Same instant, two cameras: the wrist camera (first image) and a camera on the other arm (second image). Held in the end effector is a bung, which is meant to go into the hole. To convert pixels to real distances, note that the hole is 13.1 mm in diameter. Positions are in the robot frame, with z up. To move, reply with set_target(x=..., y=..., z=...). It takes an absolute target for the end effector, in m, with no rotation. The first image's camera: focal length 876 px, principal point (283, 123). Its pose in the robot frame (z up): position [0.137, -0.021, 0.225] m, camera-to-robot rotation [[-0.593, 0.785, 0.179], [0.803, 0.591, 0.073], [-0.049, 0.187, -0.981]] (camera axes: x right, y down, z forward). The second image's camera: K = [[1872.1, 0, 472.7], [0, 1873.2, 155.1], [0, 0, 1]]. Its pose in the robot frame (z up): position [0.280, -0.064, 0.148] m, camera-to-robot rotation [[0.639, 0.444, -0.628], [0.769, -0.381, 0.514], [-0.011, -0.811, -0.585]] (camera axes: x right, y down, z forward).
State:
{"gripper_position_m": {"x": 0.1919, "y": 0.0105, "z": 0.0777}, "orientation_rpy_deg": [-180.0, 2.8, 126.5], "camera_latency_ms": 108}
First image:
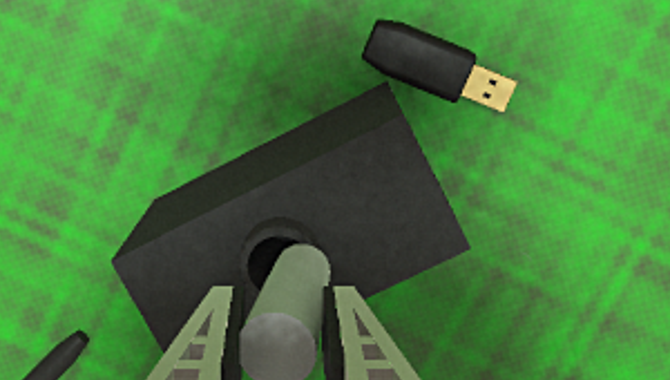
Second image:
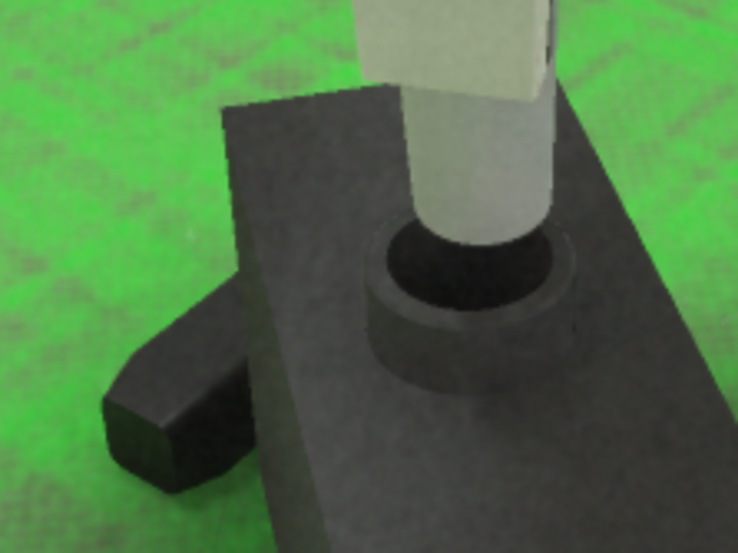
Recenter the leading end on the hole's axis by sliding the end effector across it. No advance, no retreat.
set_target(x=0.1949, y=0.0067, z=0.0777)
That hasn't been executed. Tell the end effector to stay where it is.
set_target(x=0.1919, y=0.0105, z=0.0777)
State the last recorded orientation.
[-180.0, 2.8, 126.5]
